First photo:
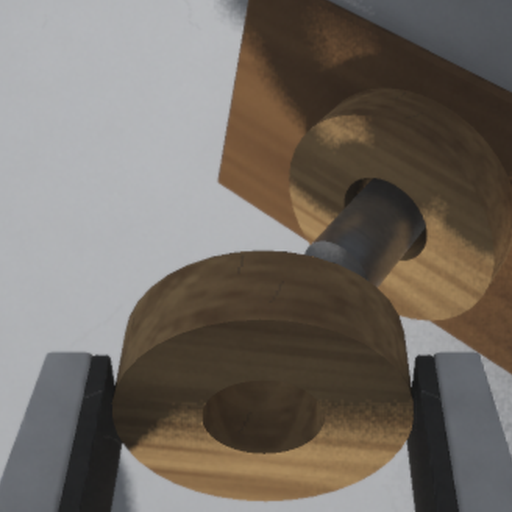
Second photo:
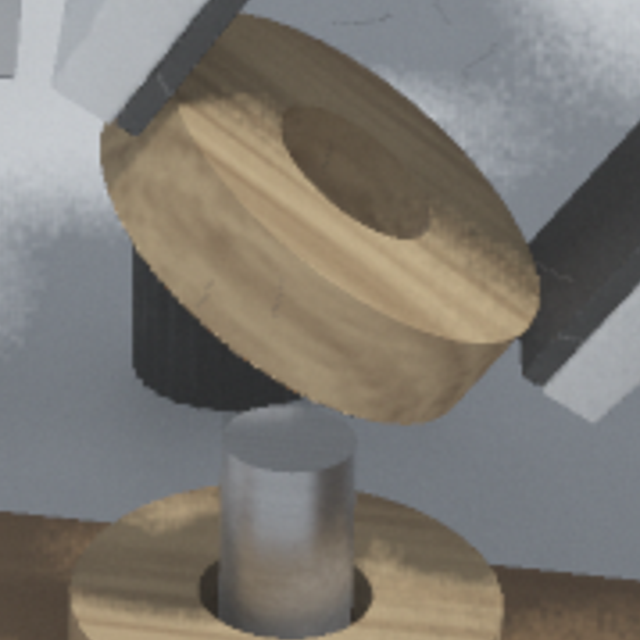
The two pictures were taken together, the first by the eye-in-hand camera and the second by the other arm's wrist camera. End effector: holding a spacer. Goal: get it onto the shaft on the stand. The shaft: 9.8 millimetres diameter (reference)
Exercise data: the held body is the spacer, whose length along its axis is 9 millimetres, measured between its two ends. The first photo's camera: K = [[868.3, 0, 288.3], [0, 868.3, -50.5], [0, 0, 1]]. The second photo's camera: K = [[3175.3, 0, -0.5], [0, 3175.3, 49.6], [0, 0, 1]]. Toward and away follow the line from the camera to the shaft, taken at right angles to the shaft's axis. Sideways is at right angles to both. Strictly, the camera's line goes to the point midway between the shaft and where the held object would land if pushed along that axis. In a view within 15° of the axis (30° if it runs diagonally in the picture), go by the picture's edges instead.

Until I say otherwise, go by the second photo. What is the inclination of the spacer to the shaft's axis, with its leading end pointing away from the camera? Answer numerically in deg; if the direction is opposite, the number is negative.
7
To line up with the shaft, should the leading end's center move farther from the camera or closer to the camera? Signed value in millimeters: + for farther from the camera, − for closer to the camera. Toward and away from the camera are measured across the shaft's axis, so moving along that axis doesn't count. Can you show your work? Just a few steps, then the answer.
The second photo: leading end at [283, 255], shaft at [289, 438]
The first photo: leading end at [265, 345], shaft at [336, 275]
Let g be the gap along the axis, d the offset away from the second photo's camera, and s the offset to the right in the second photo
s ≈ -0.7 mm
In the second photo it looks 12.8 mm out along the axis: 0.87 g + 0.49 d = 12.8
In the first photo it looks 11.1 mm out along the axis: 0.77 g - 0.58 d - 0.26 s = 11.1
Solving: g = 14.5 mm, d = 0.4 mm
Answer: -0.4
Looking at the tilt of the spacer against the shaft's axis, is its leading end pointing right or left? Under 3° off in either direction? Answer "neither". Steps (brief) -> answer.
Leading end at [283, 255]
10 mm back along its center line: [367, 157]
If it were straight, that would be at [286, 126]
The difference has a component of 81.6 px right
At about 14.49 px/mm, that's 81.6 / 14.49 = 5.6 mm
Its tail end leans asin(5.6 / 10) = 34° that way, so its leading end points left
Answer: left
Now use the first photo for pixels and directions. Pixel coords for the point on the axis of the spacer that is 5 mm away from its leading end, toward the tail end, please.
[264, 386]
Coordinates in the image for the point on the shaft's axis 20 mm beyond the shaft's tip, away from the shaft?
[240, 385]
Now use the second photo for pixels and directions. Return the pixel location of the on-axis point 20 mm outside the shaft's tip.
[295, 187]
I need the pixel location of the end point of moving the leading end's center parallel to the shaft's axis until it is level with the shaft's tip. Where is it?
[278, 434]
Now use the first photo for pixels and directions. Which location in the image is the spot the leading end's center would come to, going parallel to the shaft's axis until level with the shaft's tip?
[331, 269]
